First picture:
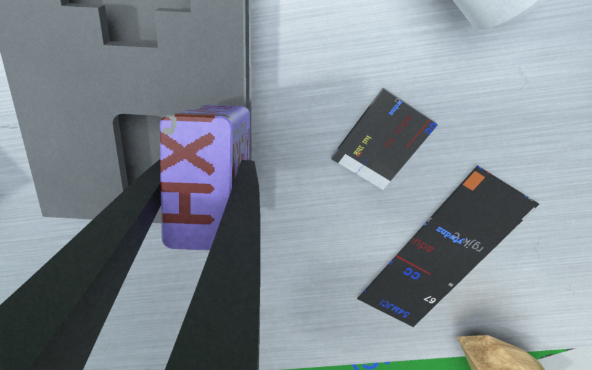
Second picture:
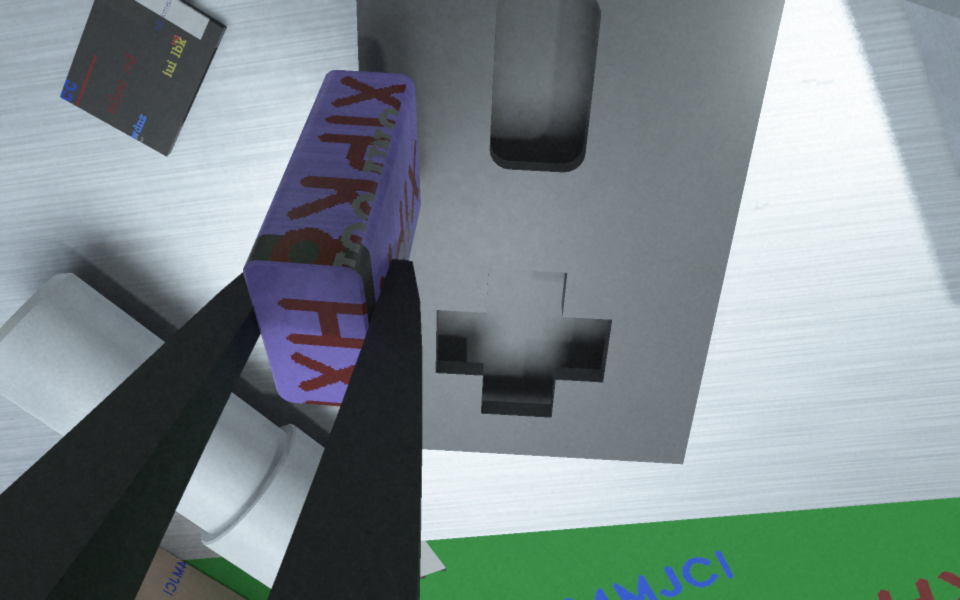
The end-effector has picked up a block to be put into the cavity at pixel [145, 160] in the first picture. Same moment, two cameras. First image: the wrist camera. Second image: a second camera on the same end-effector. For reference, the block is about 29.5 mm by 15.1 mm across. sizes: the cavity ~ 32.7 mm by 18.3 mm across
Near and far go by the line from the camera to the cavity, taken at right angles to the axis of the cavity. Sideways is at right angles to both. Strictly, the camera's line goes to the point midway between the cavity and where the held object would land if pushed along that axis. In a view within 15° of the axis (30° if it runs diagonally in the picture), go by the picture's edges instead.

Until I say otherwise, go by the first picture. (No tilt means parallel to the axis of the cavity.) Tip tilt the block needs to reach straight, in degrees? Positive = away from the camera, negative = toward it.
-16.4°

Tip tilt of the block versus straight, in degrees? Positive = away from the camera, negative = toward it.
+16.4°

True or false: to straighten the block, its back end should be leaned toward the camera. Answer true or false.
false

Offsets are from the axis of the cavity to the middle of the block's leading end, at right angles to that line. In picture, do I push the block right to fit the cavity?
No

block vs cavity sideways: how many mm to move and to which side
20.8 mm, left

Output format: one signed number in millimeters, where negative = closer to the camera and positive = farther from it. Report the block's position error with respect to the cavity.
-22.4

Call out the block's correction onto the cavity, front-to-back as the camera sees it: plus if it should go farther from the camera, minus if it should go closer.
+22.4 mm
